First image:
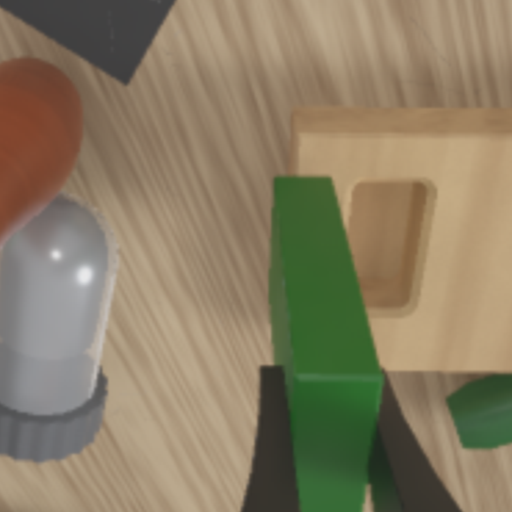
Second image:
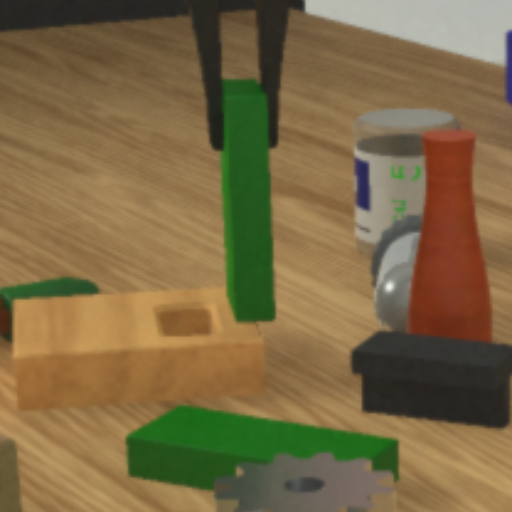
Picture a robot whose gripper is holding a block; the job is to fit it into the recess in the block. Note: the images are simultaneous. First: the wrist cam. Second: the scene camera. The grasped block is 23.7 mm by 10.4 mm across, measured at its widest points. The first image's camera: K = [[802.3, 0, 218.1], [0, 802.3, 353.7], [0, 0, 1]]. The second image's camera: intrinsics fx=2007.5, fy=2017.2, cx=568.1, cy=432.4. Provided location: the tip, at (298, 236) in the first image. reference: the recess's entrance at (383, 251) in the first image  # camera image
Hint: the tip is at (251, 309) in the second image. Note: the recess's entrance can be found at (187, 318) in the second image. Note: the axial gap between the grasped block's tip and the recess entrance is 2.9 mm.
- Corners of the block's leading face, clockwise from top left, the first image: (276, 177), (329, 178), (319, 289), (270, 289)
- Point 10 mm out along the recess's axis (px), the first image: (391, 277)
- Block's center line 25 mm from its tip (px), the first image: (309, 308)
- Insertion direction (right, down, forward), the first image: [0.01, -0.58, 0.82]
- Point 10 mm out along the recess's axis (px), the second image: (185, 282)
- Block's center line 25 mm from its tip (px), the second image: (247, 217)
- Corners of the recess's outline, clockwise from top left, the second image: (157, 306), (208, 302), (218, 332), (164, 335)
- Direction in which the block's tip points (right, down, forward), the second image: [-0.01, 0.94, 0.35]
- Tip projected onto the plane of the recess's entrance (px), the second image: (251, 319)
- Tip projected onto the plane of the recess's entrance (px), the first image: (297, 229)

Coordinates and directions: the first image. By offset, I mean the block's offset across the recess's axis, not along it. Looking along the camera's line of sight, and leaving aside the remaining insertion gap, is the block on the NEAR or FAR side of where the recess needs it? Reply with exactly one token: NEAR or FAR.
NEAR

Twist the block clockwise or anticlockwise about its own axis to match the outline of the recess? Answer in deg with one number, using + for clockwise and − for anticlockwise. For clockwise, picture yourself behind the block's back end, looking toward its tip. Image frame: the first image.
0

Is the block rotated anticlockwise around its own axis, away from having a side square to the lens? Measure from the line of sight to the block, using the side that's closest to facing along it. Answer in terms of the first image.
No

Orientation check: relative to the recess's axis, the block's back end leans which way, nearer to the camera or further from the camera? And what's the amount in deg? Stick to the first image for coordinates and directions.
0°

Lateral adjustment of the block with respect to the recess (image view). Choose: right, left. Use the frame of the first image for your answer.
Right
